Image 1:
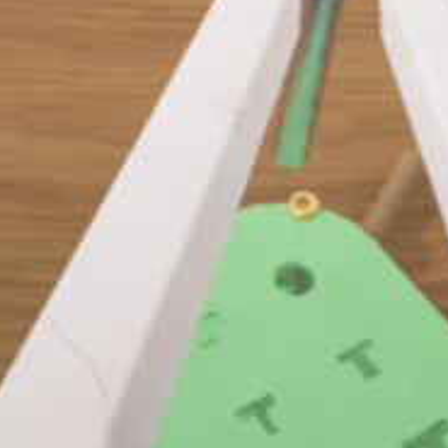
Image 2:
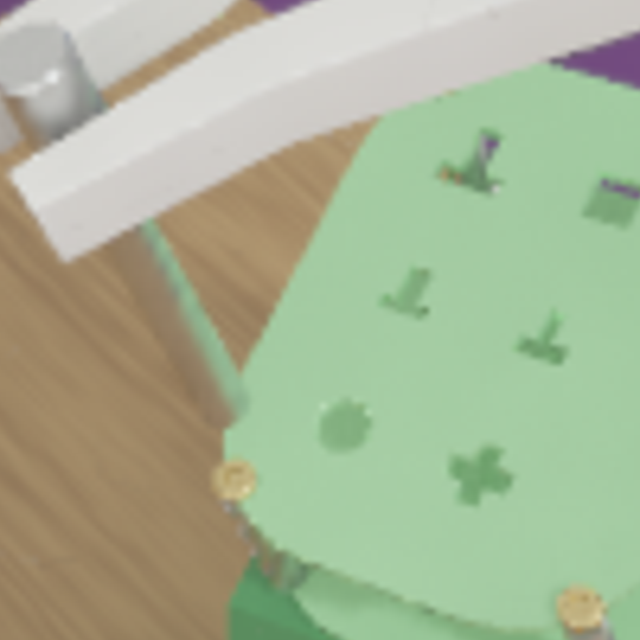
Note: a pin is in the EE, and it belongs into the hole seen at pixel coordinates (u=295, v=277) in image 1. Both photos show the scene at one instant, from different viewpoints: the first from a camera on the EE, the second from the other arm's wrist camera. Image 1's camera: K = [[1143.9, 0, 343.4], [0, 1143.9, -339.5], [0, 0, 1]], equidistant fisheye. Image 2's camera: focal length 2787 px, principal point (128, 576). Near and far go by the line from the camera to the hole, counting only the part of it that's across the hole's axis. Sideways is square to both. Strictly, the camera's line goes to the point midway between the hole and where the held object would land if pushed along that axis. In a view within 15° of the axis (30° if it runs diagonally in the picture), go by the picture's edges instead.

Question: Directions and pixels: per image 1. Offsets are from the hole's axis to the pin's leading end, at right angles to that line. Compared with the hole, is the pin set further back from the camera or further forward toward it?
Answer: Further back
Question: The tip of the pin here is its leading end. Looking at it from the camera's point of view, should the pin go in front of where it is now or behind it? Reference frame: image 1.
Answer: front
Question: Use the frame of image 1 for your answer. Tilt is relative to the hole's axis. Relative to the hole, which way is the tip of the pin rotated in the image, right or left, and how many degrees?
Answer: Left, 9 degrees
